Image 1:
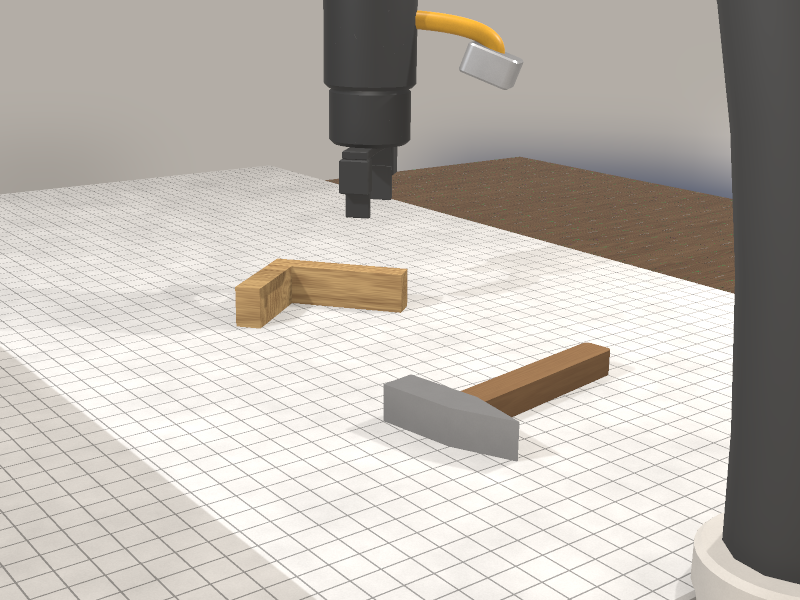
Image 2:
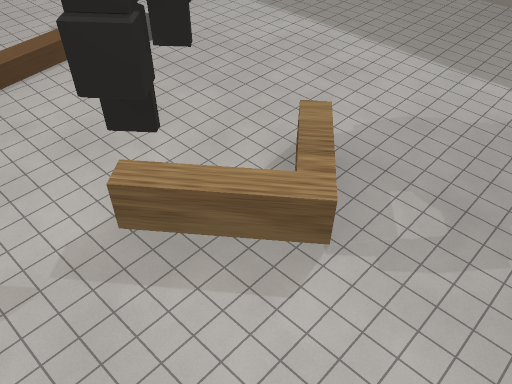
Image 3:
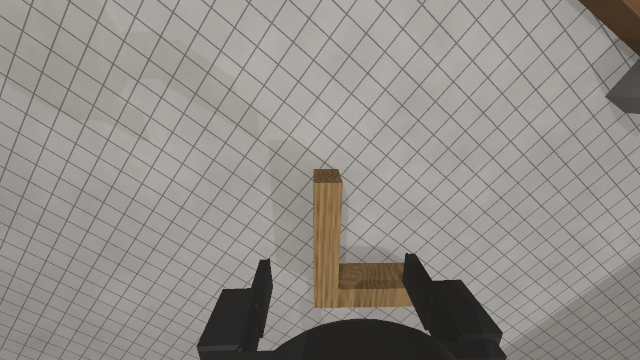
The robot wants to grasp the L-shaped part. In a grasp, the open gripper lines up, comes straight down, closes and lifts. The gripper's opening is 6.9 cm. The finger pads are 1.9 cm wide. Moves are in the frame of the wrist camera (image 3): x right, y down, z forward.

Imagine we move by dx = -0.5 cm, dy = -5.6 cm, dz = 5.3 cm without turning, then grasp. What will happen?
It's held firmly, and lifts cleanly.

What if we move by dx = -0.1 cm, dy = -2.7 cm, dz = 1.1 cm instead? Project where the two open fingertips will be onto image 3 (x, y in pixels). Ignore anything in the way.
(274, 218) and (395, 213)

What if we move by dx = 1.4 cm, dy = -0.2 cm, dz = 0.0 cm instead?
(299, 268) and (431, 263)

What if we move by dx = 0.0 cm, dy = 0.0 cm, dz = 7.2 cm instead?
(289, 238) and (372, 235)

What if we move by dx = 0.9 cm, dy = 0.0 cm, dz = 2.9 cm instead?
(295, 255) and (402, 251)
